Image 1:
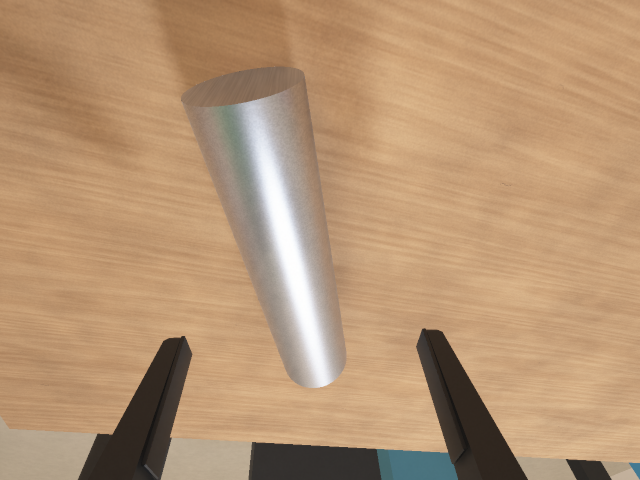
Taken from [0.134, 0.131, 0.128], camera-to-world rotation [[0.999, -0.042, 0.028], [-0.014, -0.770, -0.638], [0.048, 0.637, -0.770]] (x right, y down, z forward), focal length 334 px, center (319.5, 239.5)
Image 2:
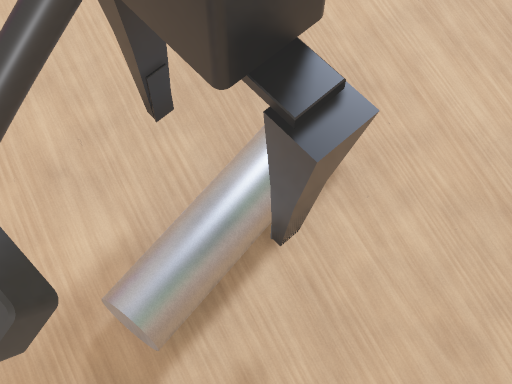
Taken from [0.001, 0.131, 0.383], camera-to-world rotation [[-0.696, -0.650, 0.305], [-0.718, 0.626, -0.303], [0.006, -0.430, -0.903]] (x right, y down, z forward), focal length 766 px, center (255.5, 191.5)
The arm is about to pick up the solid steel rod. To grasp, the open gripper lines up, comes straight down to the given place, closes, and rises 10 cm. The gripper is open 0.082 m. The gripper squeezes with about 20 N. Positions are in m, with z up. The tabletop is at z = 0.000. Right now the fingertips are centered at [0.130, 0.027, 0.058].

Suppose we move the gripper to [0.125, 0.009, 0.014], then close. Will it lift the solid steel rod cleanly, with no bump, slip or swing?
No

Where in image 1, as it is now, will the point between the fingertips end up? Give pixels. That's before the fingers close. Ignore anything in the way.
[294, 284]

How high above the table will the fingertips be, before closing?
0.014 m

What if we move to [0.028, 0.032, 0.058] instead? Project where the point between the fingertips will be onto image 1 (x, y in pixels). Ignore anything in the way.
[1, 347]

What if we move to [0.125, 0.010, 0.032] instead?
[293, 313]
